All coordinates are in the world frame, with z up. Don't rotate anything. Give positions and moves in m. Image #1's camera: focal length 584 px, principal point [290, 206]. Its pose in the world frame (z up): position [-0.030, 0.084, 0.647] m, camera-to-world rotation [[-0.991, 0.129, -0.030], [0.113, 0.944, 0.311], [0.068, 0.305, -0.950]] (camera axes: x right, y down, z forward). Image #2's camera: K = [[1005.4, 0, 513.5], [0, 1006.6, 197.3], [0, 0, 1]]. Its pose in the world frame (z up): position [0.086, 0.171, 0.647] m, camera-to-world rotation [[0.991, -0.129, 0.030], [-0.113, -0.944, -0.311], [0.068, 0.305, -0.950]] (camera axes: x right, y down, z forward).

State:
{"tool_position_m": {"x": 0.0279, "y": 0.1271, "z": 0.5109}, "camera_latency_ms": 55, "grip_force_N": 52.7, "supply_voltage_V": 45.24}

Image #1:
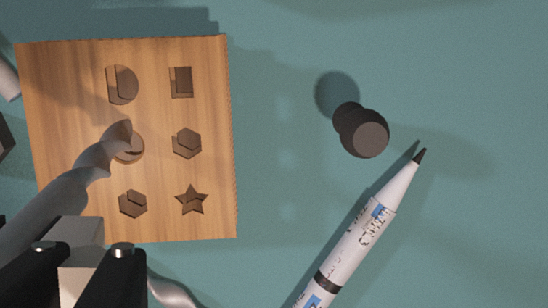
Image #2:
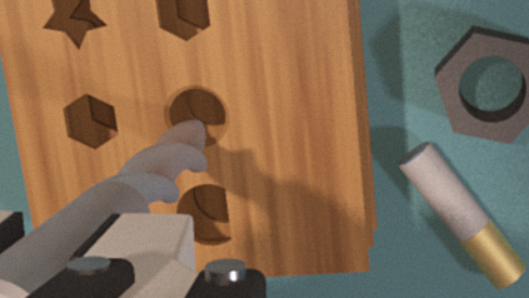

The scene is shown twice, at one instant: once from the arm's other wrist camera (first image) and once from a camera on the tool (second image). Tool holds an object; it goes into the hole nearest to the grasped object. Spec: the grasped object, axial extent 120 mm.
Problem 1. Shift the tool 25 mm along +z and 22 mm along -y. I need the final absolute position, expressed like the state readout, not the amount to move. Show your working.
Now at {"x": 0.0279, "y": 0.1271, "z": 0.5109}
Move by {"x": 0.0000, "y": -0.0220, "z": 0.0250}
x: 0.0279 + 0.0000 = 0.0279
y: 0.1271 - 0.0220 = 0.1051
z: 0.5109 + 0.0250 = 0.5359
Answer: {"x": 0.0279, "y": 0.1051, "z": 0.5359}
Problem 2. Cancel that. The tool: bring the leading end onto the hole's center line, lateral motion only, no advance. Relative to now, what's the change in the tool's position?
{"x": 0.0015, "y": 0.0056, "z": 0.0000}
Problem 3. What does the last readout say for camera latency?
55 ms
